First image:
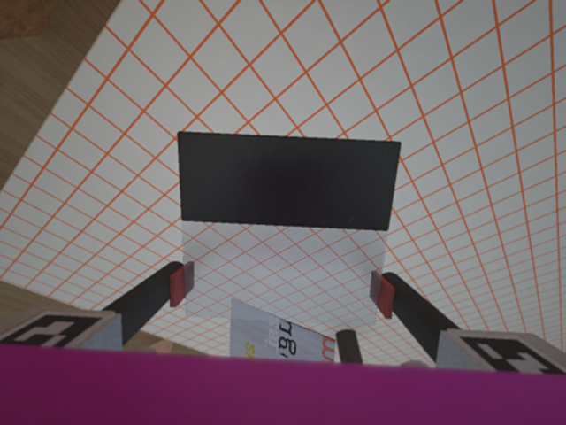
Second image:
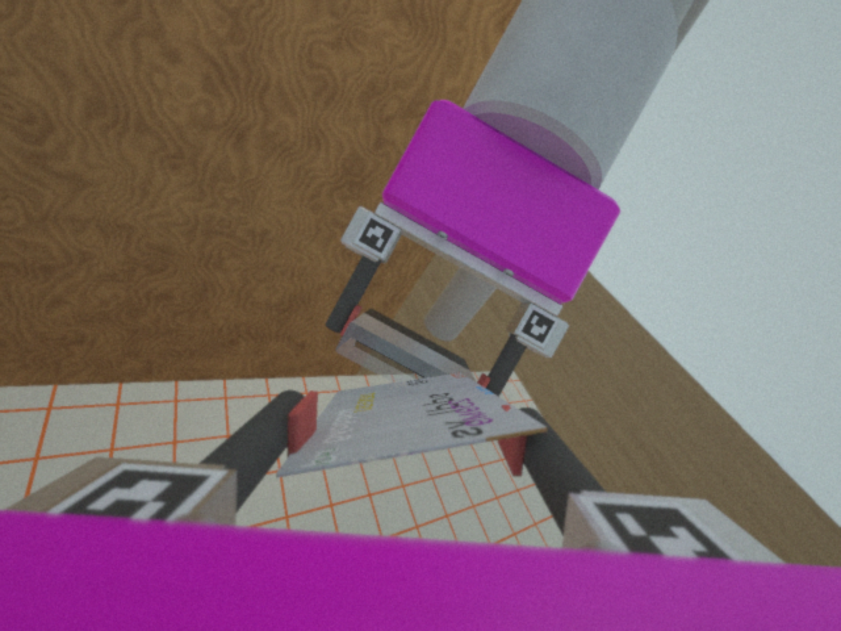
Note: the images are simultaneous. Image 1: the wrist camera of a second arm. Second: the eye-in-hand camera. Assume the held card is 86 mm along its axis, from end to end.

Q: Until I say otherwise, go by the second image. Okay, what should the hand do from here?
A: Swing the held card's tail end 4.0° left and 9.3° away from the camera, pivoting on its tip. Twist it 36.3° clockwise, as seen from its tail end. Shift the held card 3 mm right and 3 mm towards the camera. Then guide it straight in.
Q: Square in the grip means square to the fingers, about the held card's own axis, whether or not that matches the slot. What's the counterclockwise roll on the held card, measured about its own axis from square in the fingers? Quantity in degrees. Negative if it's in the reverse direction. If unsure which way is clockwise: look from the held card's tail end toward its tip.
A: +12.0
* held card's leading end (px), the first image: [275, 315]
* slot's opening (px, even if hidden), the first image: [280, 308]
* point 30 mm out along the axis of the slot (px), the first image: [277, 371]
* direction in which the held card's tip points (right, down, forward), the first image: [0.04, -1.00, -0.04]
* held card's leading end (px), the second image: [400, 382]
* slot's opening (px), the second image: [409, 372]
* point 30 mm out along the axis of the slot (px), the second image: [407, 394]
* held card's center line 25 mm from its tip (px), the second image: [403, 393]
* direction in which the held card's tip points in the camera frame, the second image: [-0.09, 0.03, 1.00]
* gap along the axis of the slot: 7 mm
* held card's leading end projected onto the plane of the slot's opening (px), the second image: [401, 378]
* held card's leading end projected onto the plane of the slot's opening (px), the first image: [275, 301]
